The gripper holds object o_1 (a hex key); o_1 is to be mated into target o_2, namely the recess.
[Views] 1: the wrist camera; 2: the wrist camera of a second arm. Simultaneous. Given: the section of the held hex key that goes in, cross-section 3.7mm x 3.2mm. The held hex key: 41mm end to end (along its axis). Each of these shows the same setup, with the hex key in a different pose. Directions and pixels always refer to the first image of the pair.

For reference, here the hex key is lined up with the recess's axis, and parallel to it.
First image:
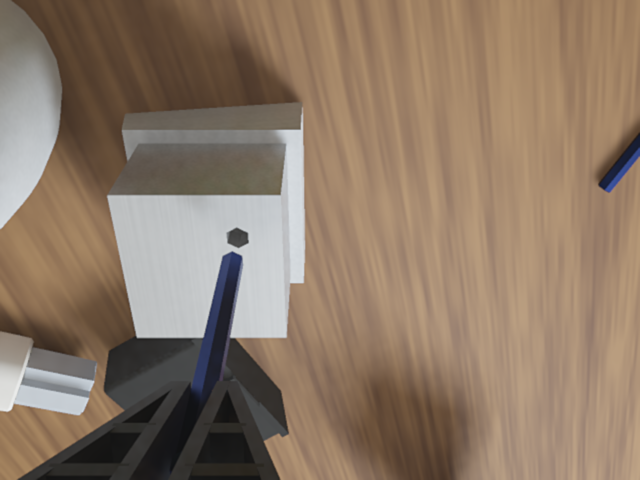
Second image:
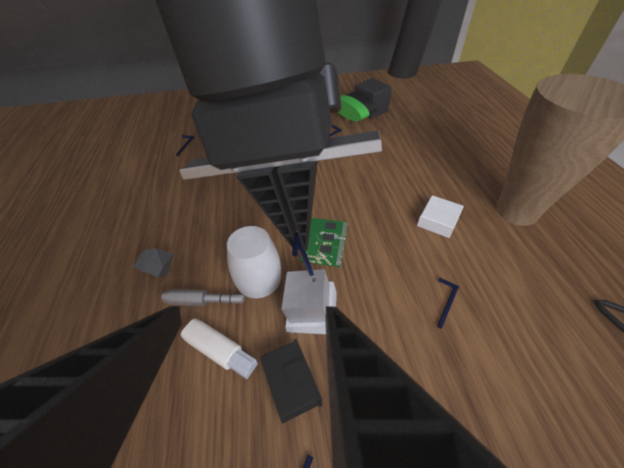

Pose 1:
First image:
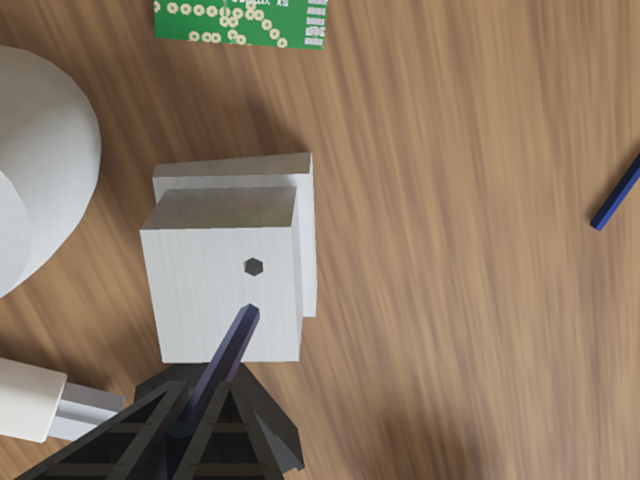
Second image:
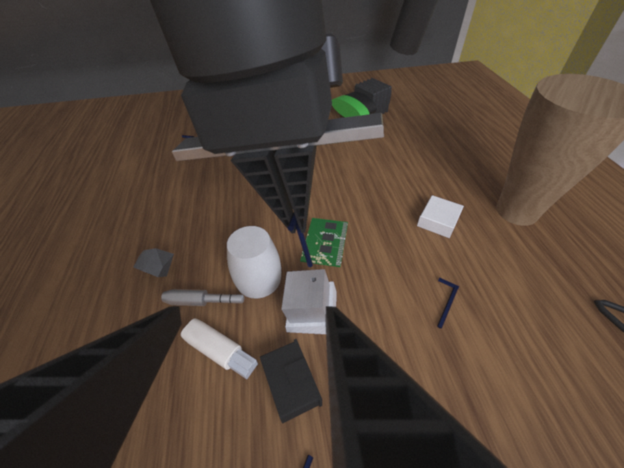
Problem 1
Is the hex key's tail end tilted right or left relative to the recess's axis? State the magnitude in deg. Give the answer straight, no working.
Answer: Left, 6 deg
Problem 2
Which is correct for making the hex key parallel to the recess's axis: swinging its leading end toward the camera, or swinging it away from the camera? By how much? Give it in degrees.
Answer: Toward, 12 deg
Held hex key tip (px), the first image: x=250, y=313

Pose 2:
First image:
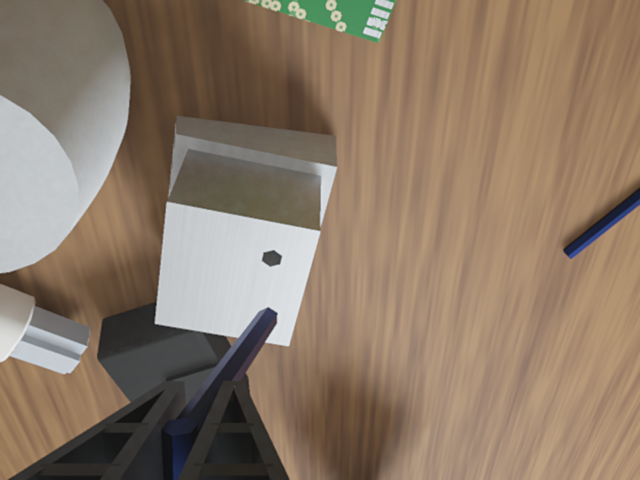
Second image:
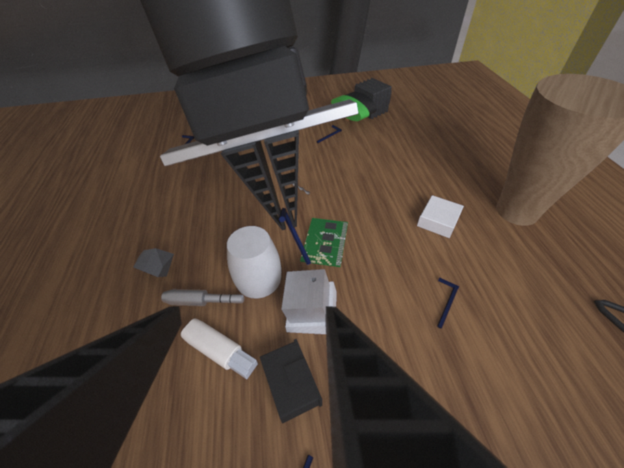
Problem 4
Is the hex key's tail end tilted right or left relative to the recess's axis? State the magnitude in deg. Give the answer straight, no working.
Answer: Left, 11 deg
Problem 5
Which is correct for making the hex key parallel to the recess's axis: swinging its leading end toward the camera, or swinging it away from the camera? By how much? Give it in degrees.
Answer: Toward, 22 deg
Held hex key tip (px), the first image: x=268, y=316

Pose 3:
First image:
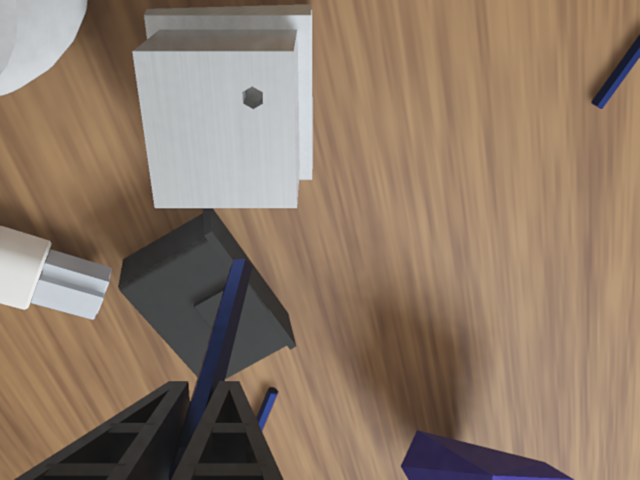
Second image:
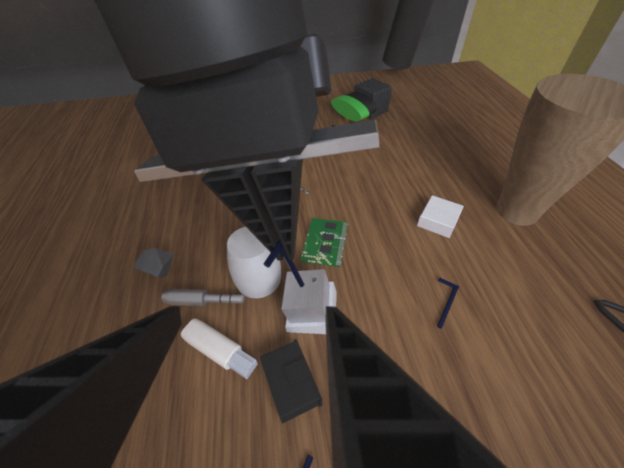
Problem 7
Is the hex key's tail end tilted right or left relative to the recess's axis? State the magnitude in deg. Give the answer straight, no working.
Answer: Left, 2 deg
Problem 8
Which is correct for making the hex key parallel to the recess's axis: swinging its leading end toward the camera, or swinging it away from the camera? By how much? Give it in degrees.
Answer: Away, 2 deg
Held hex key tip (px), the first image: x=241, y=266
